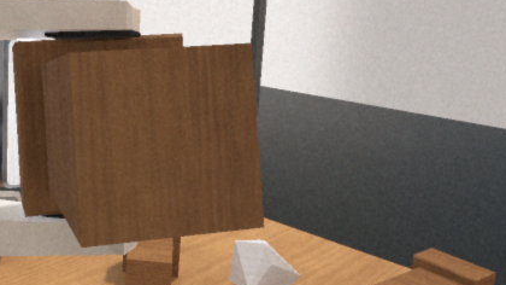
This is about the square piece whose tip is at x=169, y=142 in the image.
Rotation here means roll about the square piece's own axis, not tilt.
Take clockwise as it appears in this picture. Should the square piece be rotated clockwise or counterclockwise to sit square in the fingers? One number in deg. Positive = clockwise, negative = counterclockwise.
4.5
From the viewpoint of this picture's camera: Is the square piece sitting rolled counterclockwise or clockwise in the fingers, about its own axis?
Counterclockwise
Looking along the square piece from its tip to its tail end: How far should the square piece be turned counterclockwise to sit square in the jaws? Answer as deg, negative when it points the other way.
-4.5
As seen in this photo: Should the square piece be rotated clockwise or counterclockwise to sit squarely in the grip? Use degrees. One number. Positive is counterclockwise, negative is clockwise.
-4.5
